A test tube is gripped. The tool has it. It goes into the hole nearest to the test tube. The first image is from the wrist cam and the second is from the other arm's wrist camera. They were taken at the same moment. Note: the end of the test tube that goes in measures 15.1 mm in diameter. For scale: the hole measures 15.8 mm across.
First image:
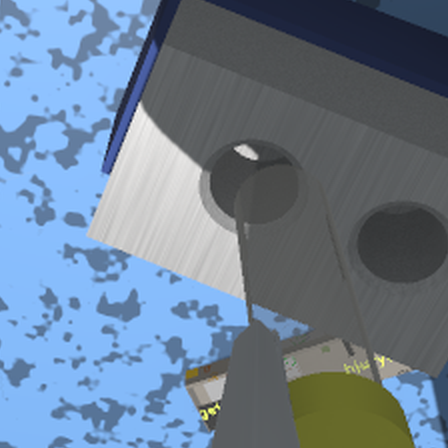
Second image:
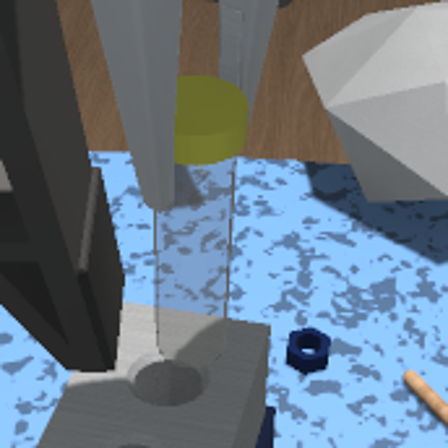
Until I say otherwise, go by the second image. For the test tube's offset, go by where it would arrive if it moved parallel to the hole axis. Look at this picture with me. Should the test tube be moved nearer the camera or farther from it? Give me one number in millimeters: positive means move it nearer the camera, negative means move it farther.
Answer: -4.7 mm

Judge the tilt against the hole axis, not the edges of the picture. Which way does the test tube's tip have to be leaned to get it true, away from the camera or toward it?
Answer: Toward

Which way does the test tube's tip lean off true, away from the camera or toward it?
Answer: Away

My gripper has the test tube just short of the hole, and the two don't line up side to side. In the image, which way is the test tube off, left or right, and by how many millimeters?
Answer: Right, 5.2 mm
